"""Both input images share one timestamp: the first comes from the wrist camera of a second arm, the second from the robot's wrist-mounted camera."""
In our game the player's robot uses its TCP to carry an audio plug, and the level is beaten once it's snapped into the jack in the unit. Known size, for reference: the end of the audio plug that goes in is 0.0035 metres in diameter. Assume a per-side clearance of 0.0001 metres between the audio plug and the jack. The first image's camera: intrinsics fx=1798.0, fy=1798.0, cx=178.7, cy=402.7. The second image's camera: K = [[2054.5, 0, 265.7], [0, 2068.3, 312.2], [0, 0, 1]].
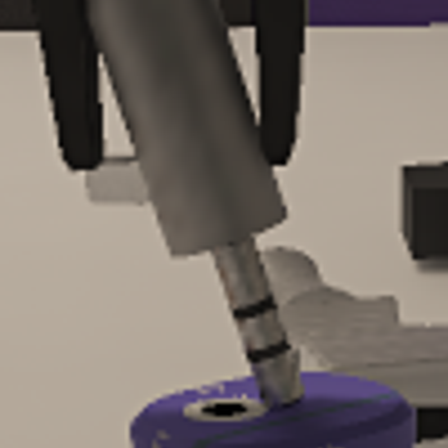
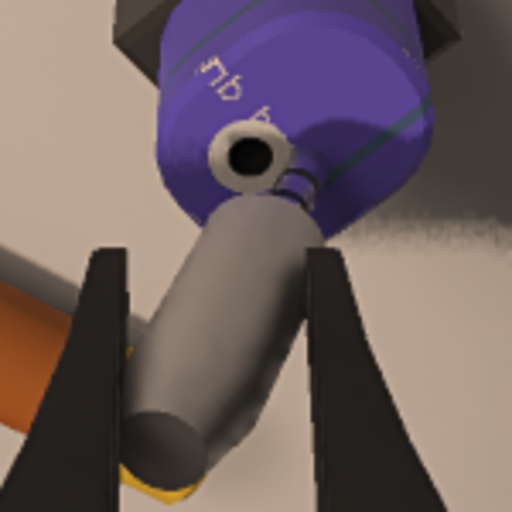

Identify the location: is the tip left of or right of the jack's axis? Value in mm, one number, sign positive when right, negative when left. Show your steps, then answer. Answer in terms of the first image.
Tip at x=286, y=404, jack at x=225, y=410
Gap along the axis ≈ 0.5 mm
Pushed straight in, it lands at x=286, y=410
Its miss has a component of 60.9 px right
Scale that way ≈ 12.76 px/mm
Offset = 60.9 / 12.76 = 4.8 mm
Answer: +4.8
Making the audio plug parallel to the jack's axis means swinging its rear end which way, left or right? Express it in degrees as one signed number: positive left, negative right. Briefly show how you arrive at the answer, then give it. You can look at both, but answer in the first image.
Tip at x=286, y=404
30 mm back along its center line: x=161, y=33
If it were straight, that would be at x=273, y=12
The difference has a component of 113.0 px left
At about 13.52 px/mm, that's 113.0 / 13.52 = 8.4 mm
Its rear end leans asin(8.4 / 30) = 16° that way, so its tip points right
Answer: -16
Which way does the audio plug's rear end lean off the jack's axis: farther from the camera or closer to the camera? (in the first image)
farther
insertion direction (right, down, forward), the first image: [0.05, 0.96, 0.27]
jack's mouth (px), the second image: x=250, y=156
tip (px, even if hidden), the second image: x=310, y=163
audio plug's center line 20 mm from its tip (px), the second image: x=243, y=292
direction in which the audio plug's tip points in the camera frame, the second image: [0.26, -0.52, 0.81]
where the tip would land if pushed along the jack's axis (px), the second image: x=310, y=160
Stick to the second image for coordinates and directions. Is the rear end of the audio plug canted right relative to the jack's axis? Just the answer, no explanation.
no
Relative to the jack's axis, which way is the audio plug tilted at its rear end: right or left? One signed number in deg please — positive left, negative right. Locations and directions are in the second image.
+16
